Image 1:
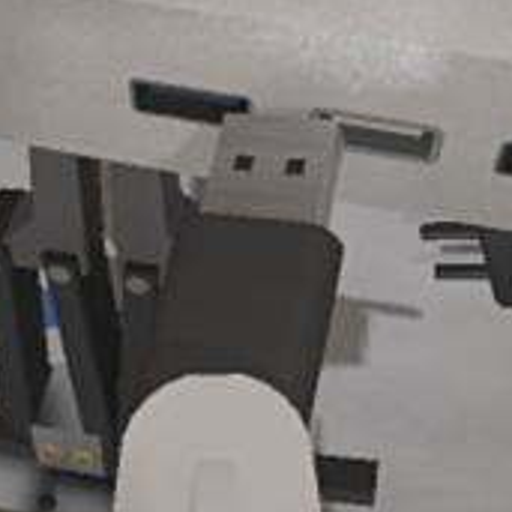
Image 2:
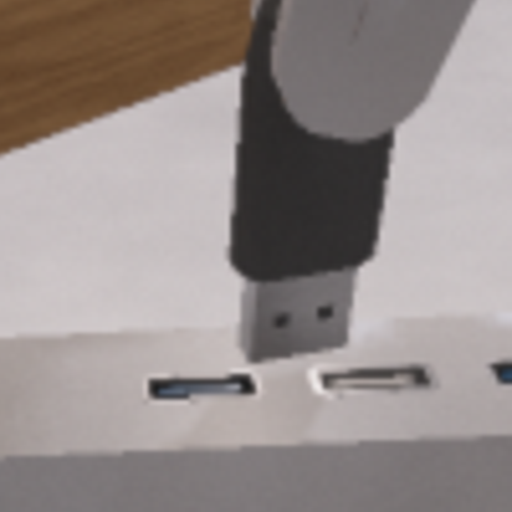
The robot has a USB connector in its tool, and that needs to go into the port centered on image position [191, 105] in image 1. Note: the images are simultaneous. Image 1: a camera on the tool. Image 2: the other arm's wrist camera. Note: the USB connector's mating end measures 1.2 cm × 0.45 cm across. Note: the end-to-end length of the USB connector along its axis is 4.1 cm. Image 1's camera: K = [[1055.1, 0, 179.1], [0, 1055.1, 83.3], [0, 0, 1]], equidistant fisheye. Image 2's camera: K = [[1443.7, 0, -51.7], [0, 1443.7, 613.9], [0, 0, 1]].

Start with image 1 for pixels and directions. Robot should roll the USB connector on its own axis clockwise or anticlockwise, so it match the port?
clockwise
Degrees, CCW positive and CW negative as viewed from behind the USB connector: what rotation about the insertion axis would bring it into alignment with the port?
-12°
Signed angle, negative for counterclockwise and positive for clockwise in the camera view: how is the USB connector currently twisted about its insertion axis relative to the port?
-12°
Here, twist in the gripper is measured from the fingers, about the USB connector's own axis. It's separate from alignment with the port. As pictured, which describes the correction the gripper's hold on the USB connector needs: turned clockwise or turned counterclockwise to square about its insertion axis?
It needs to be turned clockwise.
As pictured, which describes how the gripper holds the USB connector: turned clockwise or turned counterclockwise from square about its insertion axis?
It's held turned counterclockwise from square.
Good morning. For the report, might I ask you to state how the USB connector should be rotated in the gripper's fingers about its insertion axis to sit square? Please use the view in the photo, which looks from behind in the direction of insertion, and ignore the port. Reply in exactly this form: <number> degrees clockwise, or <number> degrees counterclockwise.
12 degrees clockwise
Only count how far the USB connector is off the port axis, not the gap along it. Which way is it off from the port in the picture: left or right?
Right
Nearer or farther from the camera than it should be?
nearer
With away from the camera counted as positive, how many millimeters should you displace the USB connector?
4.9 mm
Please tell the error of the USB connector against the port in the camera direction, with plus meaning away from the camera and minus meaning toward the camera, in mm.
-4.9 mm
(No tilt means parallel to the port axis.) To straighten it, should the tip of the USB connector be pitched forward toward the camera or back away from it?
The tip should be pitched back away from the camera.
